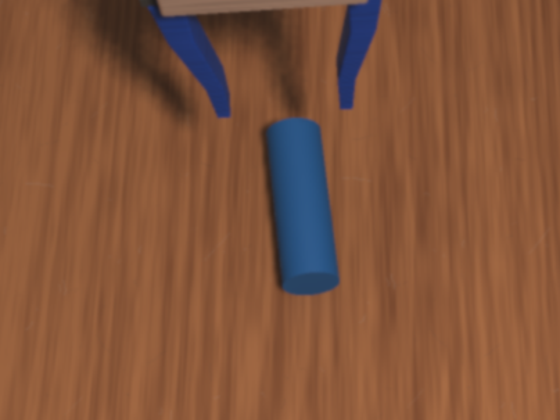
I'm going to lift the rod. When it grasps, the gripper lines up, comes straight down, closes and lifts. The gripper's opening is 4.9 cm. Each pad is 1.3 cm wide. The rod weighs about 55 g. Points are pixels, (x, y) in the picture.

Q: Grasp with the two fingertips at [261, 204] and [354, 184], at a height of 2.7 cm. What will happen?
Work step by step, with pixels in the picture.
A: Way in: clear.
The fingers overlap it by 0.2 cm from their tips.
They meet a corner or a slope.
That's too steep for friction to hold.
Answer: It slips out as the fingers close.
